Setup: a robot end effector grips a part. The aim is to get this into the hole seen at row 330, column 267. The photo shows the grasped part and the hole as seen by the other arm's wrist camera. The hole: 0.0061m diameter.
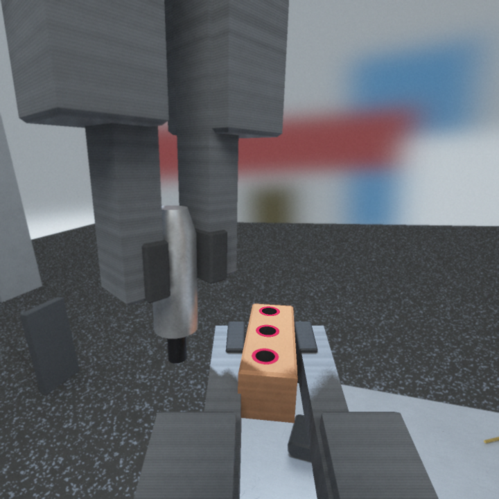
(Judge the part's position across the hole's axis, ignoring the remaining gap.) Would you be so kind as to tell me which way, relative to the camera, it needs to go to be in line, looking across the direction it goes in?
Away from the camera
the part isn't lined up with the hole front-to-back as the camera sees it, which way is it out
forward, toward the camera
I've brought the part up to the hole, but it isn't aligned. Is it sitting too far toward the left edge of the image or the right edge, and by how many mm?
The left edge, 29 mm
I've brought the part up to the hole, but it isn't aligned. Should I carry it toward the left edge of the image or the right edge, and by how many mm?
The right edge, 29 mm
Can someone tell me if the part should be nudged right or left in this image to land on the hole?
It should be nudged right.
